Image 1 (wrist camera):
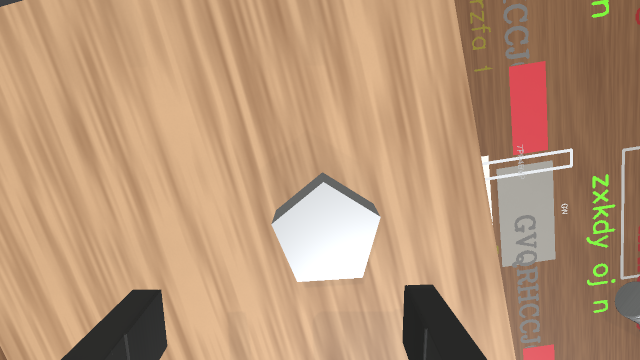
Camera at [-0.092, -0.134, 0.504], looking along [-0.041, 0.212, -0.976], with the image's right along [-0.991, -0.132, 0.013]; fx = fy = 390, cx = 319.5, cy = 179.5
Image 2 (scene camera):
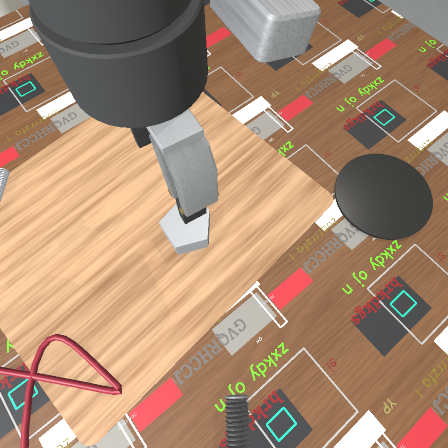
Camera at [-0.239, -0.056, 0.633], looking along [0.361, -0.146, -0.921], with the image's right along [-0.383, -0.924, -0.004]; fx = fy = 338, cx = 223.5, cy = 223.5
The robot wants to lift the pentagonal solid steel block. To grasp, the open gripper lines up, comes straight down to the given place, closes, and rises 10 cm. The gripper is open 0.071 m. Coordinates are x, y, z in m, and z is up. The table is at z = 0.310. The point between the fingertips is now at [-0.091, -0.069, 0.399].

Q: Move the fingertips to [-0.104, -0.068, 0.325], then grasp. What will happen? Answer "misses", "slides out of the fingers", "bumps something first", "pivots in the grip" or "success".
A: success

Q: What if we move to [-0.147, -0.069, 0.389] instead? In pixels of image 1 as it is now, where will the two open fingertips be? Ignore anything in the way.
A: [347, 319] and [562, 315]
